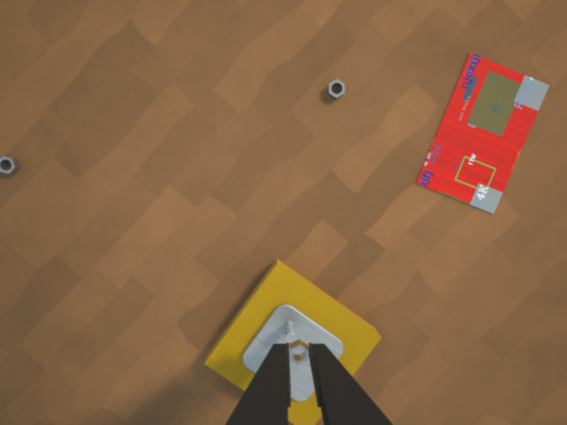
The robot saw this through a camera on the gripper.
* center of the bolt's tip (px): x=290, y=338
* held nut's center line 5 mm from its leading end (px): x=298, y=354

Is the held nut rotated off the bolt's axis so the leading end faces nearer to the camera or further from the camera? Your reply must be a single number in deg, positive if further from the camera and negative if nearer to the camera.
-6.0

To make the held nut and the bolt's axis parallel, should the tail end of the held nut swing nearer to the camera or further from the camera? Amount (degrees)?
6.0° nearer
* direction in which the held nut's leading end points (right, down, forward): [-0.03, -0.18, 0.98]
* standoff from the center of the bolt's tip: 8 mm

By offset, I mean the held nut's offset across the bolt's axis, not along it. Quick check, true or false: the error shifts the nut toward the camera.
False
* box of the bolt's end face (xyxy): [285, 333, 295, 343]
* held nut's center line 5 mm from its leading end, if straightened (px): x=298, y=353
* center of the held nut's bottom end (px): x=298, y=348
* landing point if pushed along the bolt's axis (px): x=297, y=341
